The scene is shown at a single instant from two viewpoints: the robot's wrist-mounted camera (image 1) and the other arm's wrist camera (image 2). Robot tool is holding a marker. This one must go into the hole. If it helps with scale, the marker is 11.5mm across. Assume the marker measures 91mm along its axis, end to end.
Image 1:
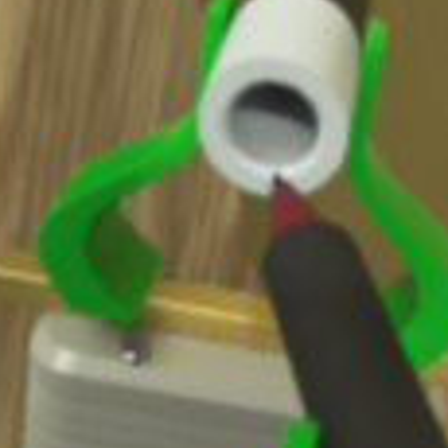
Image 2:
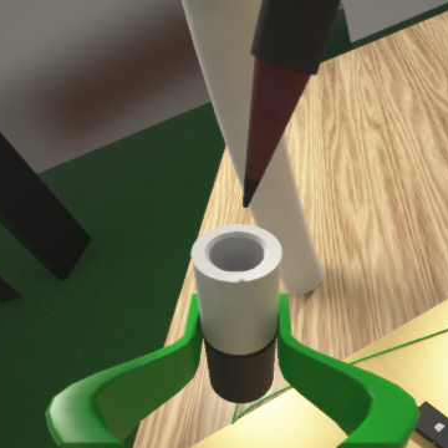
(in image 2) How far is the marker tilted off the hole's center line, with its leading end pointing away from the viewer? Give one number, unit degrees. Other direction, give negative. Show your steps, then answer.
If it were straight, the marker would be seen about 57° from end-on
It's seen about 65° from end-on
Its rear end leans 65 - 57 = 8° away from the viewer, so its leading end points toward the viewer
Answer: -8
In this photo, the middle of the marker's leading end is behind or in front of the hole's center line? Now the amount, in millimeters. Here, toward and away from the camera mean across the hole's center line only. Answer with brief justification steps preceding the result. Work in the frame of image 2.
Image 2: leading end at (245, 206), hole at (236, 250)
Image 1: leading end at (276, 175), hole at (272, 129)
Let g be the gap along the axis, d the offset away from image 2's camera, and s the offset to the right in image 2
s ≈ 2.1 mm
In image 2 it looks 8.9 mm out along the axis: 0.78 g + 0.63 d - 0.01 s = 8.9
In image 1 it looks 5.5 mm out along the axis: 0.45 g - 0.88 d - 0.15 s = 5.5
Solving: g = 11.9 mm, d = -0.5 mm
Answer: 0.5 mm in front
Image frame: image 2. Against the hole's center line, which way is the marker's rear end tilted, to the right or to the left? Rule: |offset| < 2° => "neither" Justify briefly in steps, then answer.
Leading end at (245, 206)
30 mm back along its center line: (291, 36)
If it were straight, that would be at (241, 33)
The difference has a component of 51.1 px to the right
At about 6.49 px/mm, that's 51.1 / 6.49 = 7.9 mm
Its rear end leans asin(7.9 / 30) = 15° that way, so its leading end points to the left
Answer: right
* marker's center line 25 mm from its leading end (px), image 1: (309, 261)
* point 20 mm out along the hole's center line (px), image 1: (252, 199)
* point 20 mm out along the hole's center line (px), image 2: (233, 168)
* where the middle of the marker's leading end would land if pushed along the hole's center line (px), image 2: (245, 252)
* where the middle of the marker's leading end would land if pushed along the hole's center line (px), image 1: (287, 135)
